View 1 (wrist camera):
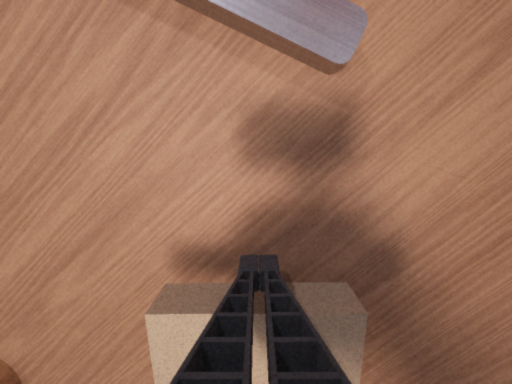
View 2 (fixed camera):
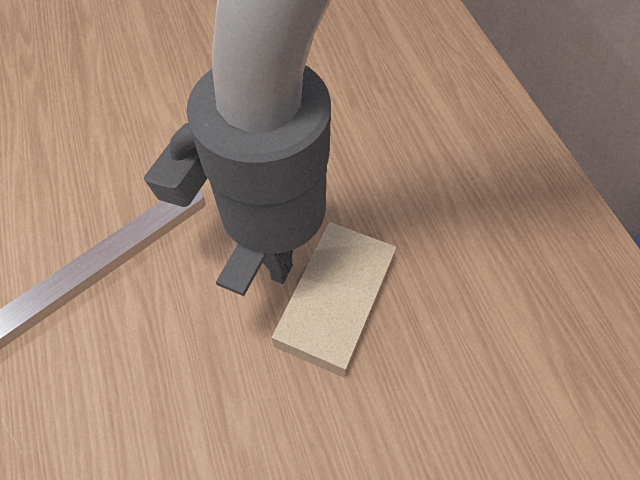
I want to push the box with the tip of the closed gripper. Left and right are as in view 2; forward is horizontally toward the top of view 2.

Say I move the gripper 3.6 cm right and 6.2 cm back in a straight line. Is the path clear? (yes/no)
no
